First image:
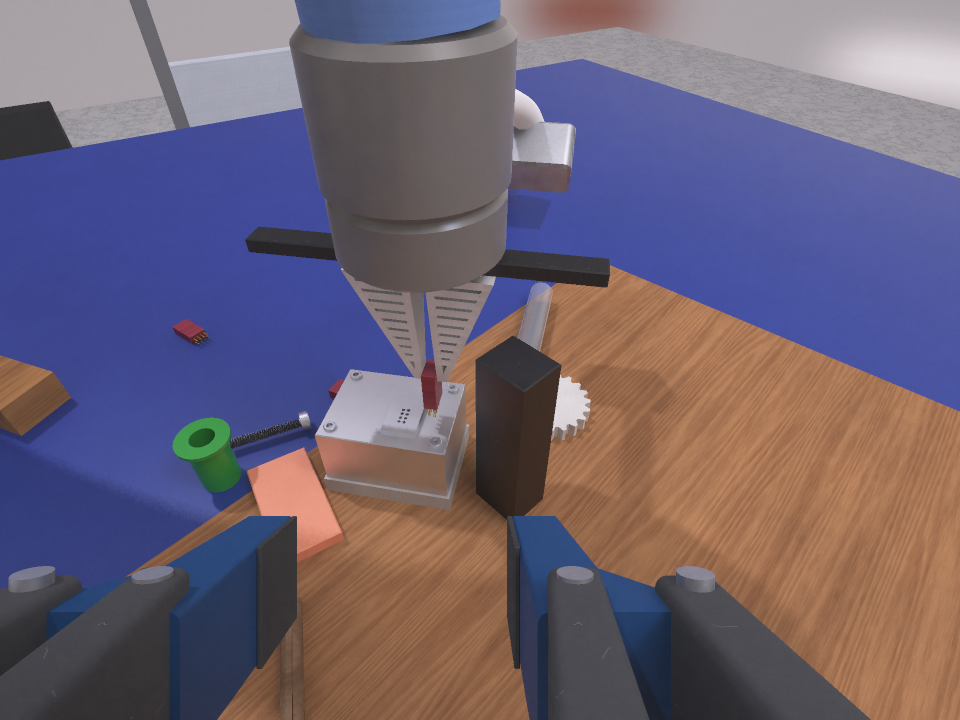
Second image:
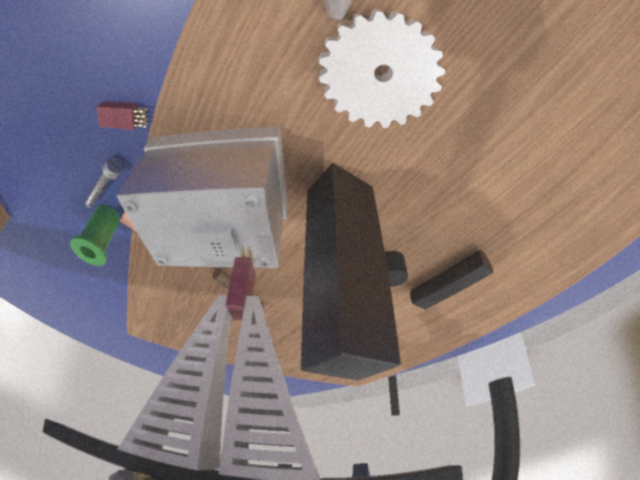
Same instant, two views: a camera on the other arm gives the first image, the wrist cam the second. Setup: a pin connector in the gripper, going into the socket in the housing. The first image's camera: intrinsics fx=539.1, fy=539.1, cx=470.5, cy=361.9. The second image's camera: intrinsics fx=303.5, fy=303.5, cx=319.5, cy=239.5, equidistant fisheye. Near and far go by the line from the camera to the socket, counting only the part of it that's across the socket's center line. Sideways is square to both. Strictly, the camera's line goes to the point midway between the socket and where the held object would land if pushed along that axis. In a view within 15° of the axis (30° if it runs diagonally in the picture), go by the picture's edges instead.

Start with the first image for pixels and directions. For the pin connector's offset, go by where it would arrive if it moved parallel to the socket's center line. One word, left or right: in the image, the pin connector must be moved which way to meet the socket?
left
